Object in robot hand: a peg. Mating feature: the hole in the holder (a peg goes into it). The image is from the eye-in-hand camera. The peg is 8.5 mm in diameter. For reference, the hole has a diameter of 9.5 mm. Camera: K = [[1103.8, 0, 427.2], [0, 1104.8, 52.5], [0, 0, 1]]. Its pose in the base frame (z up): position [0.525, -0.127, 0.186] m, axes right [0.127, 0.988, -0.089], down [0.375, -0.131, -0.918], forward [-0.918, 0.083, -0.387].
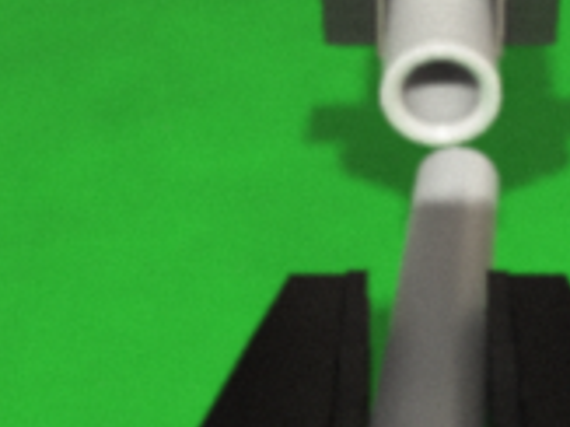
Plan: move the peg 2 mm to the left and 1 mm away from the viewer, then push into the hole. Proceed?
No. Swing the peg's rear end 5° to the right and 5° away from the viewer, pivoting on its leading end. Then make that move, and slide it straight in.

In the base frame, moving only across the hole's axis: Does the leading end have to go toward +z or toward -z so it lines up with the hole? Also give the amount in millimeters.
-z, 1 mm

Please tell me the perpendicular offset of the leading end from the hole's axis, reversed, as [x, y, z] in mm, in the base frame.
[-0.3, -1.6, -0.7]

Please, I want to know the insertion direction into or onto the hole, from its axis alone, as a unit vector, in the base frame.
[-0.98, 0.14, 0.14]

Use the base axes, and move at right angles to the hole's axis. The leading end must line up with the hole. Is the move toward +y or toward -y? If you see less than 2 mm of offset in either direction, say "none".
none

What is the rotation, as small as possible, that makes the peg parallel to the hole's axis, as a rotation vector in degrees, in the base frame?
[1, 5, 5]
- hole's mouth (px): (441, 98)
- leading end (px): (457, 183)
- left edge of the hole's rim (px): (400, 99)
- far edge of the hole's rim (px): (442, 132)
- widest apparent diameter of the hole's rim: 81 px
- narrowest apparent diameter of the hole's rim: 68 px
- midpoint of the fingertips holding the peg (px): (427, 324)
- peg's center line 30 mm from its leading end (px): (431, 389)
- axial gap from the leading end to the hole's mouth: 17 mm
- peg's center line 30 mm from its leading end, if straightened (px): (466, 415)
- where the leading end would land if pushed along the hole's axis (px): (454, 92)
